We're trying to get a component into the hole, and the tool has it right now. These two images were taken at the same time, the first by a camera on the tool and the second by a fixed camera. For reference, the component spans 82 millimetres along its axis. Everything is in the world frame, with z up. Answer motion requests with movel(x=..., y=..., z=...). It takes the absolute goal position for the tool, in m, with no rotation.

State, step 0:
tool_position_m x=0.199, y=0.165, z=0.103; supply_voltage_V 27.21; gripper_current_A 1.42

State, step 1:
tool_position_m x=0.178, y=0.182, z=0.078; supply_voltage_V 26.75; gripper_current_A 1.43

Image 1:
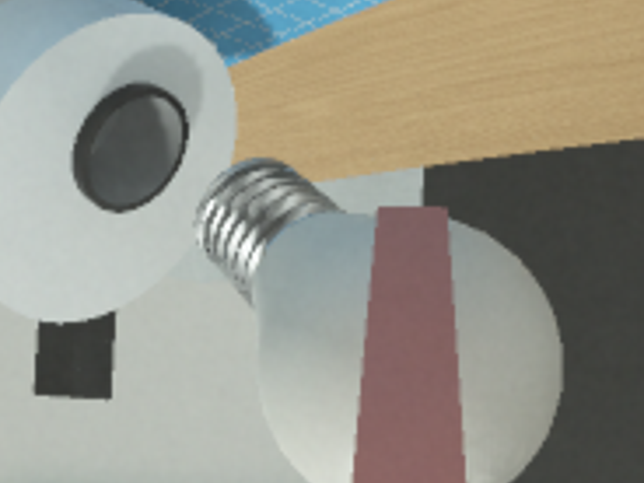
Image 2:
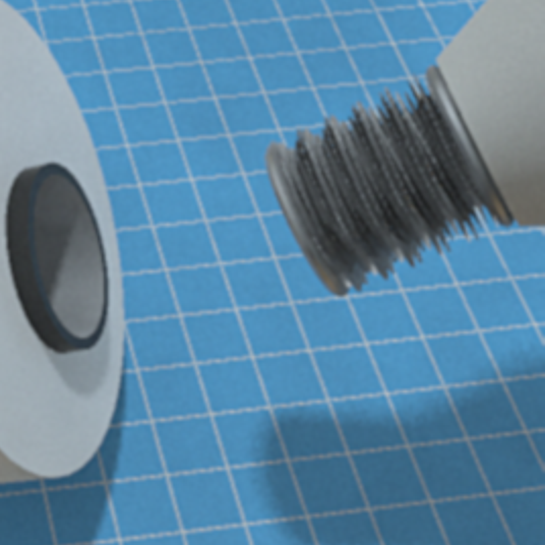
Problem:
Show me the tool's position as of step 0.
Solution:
x=0.199, y=0.165, z=0.103
